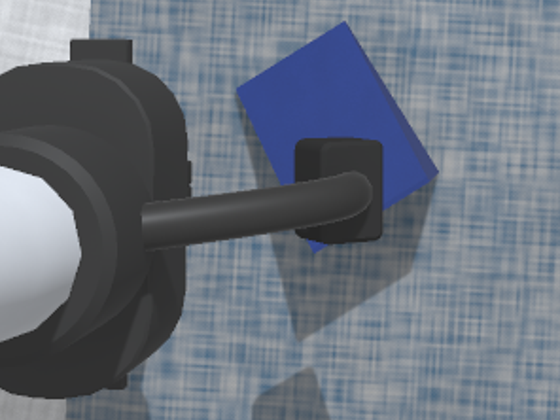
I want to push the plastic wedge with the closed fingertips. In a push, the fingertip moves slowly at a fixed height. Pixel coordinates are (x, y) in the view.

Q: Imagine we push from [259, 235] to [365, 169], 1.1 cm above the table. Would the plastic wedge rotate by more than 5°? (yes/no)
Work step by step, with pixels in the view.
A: In the view, it goes mostly right.
The center of mass is at [346, 154].
The push's line passes below the center of mass.
Pushing right, below the center of mass, turns it counterclockwise.
Answer: yes
